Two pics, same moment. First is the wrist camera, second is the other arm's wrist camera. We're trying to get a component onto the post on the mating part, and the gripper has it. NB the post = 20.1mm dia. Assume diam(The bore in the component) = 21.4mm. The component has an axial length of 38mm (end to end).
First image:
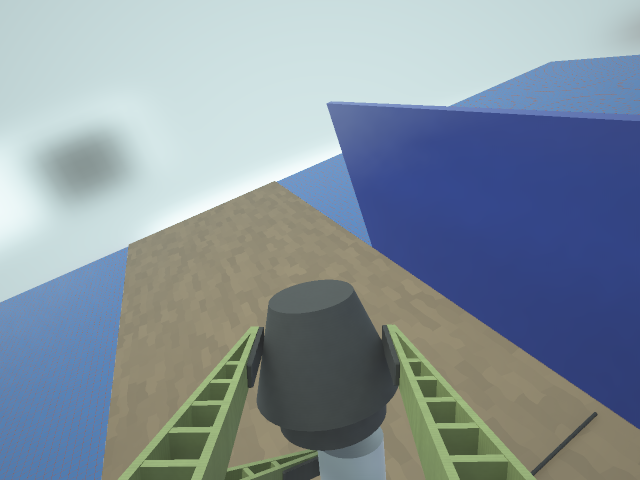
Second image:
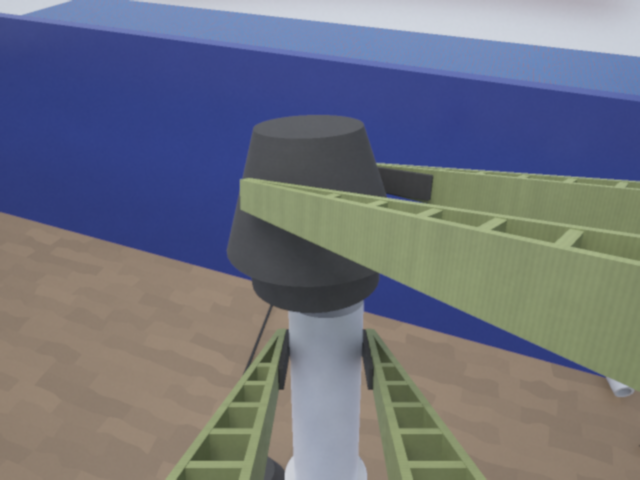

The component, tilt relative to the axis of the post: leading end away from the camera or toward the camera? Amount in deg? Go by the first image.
Away, 1°
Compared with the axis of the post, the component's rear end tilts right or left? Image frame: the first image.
Left
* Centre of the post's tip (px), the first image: (349, 435)
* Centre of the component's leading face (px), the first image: (333, 413)
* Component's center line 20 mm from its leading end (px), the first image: (321, 353)
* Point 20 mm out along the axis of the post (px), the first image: (344, 375)
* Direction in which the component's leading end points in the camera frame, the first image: [0.17, 0.95, 0.25]
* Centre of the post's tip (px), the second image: (325, 298)
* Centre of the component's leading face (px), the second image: (315, 277)
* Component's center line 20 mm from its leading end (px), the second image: (312, 203)
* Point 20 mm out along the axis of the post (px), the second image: (325, 227)
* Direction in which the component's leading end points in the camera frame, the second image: [0.03, 0.90, 0.44]
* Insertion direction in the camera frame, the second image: [0.00, 0.93, 0.37]
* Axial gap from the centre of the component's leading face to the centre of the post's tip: 8.0 mm
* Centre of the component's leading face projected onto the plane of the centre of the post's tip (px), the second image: (316, 305)
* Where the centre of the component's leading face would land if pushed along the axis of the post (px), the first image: (335, 437)
